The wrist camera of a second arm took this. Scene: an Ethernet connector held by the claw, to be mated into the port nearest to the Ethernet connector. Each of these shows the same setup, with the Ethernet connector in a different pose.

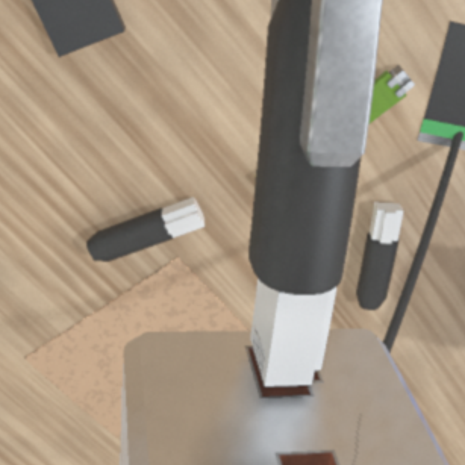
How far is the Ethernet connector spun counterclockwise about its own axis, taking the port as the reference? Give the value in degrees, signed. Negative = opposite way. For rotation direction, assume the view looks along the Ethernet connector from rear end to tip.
0
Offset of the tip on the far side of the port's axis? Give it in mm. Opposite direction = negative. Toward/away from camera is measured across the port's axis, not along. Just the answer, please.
0.0
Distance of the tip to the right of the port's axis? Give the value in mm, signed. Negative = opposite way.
0.0
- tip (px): (279, 361)
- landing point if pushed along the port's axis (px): (278, 370)

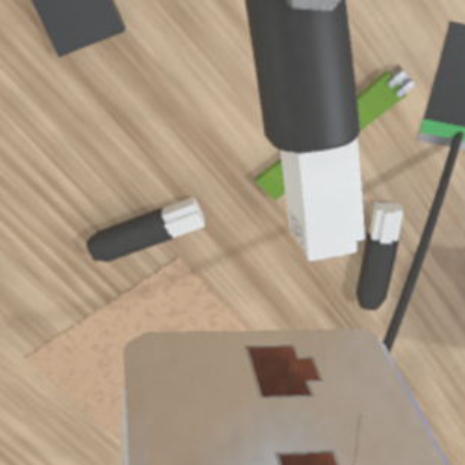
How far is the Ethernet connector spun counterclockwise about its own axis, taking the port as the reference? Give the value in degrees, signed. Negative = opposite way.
0
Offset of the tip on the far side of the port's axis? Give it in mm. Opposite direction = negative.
5.9
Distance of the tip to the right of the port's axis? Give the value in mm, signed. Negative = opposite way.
3.2
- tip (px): (321, 240)
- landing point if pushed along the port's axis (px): (303, 351)

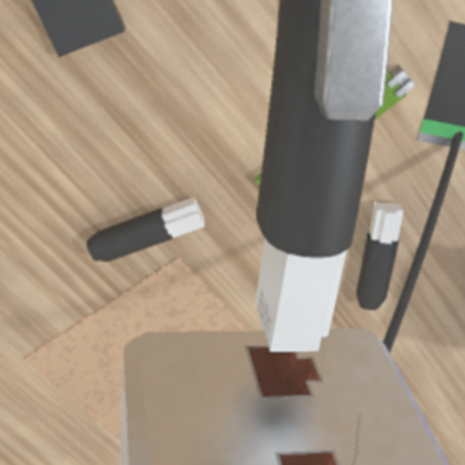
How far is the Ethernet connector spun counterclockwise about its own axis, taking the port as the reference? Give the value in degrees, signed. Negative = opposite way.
0
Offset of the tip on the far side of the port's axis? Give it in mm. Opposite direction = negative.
0.2
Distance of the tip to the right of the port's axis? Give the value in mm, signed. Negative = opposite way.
0.0
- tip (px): (285, 327)
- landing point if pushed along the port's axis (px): (278, 369)

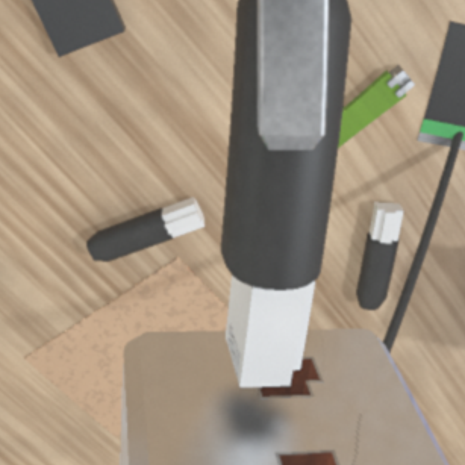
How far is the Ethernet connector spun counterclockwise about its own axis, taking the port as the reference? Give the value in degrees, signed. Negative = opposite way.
1
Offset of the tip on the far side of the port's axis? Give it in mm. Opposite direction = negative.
-5.3
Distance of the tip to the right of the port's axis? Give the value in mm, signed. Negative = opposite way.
-3.2
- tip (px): (256, 361)
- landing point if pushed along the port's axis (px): (252, 389)

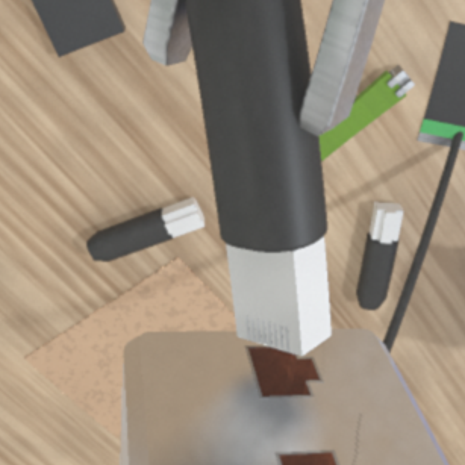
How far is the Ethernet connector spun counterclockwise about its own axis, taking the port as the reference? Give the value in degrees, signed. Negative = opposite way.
39
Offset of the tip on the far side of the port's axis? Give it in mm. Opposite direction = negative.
-0.1
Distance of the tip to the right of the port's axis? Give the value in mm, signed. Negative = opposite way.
0.0
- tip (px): (283, 337)
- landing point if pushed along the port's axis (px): (278, 371)

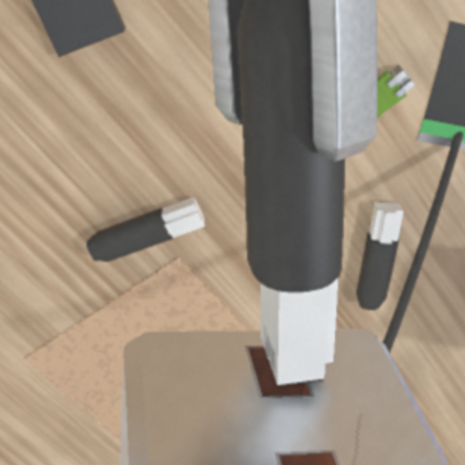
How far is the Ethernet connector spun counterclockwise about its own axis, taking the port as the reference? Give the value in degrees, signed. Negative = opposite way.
1
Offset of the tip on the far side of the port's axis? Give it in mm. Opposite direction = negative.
0.8
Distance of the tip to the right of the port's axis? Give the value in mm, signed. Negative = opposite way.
1.6
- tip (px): (291, 358)
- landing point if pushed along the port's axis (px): (289, 369)

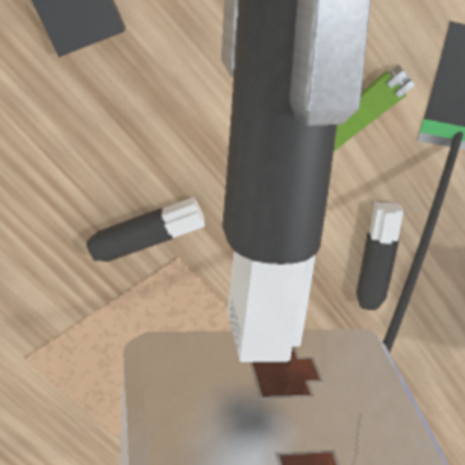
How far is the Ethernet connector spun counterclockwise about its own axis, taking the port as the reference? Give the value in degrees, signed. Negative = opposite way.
0
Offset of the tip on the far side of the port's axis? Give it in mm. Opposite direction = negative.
-2.7
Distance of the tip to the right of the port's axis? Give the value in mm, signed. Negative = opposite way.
-3.6
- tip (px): (257, 337)
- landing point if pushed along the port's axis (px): (251, 377)

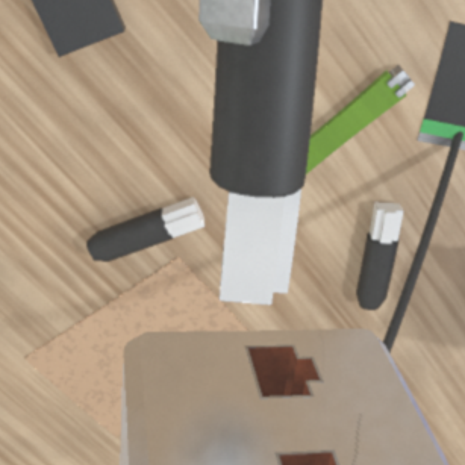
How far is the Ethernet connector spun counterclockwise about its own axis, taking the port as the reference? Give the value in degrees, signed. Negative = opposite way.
-10
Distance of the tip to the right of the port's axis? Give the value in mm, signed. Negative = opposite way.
-6.2
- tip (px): (245, 281)
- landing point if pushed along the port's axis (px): (235, 368)
